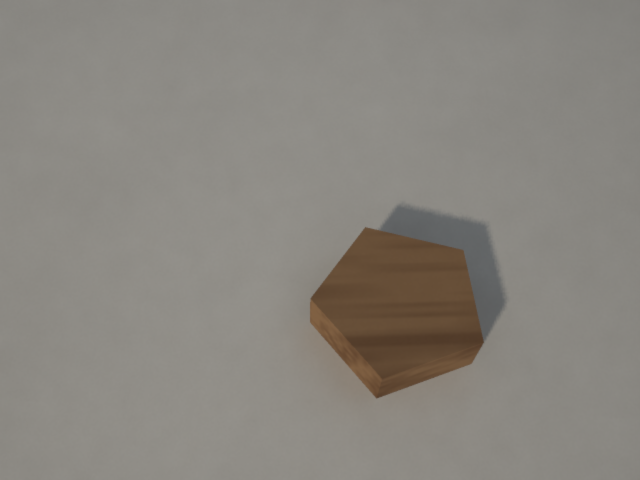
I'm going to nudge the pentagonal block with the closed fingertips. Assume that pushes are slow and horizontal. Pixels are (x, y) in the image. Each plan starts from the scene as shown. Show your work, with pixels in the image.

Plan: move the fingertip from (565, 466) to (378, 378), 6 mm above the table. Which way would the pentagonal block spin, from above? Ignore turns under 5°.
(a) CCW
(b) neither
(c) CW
Center of mass: (397, 308)
Looking along the push, its line passes 22 mm left of the center of mass.
Pushing on the left turns it clockwise.
Answer: c

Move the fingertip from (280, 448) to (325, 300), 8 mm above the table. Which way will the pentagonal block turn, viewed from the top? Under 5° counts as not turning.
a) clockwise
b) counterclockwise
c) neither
Center of mass: (397, 308)
Looking along the push, its line passes 20 mm left of the center of mass.
Pushing on the left turns it clockwise.
Answer: a

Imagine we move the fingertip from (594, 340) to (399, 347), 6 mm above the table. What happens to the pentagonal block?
Center of mass: (397, 308)
Looking along the push, its line passes 11 mm left of the center of mass.
Pushing on the left turns it clockwise.
Answer: It slides, and turns clockwise by about 35° (seen from above).
